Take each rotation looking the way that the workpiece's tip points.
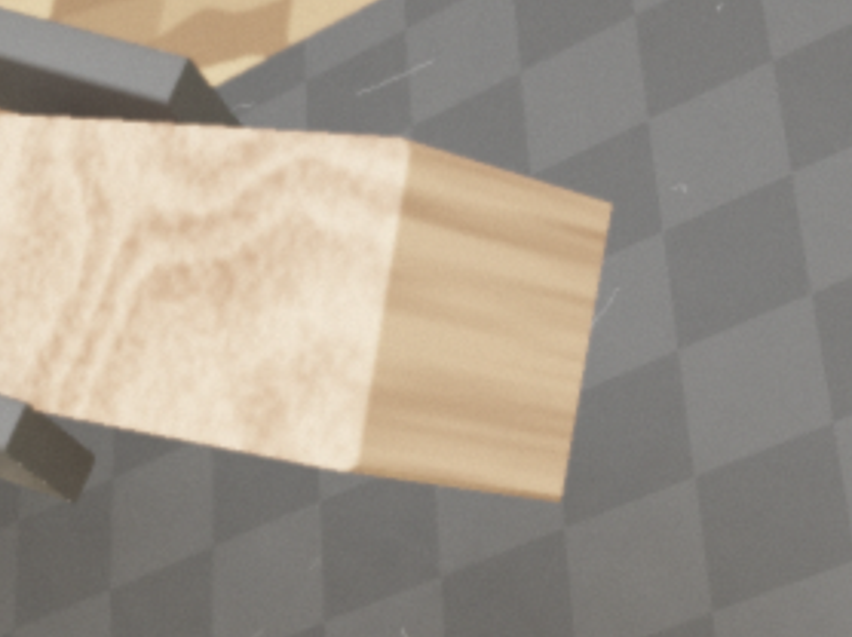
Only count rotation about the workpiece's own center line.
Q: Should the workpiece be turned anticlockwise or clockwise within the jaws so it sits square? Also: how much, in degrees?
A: 19° anticlockwise
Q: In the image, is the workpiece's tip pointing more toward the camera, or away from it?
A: Toward
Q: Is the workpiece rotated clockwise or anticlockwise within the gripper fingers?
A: Clockwise
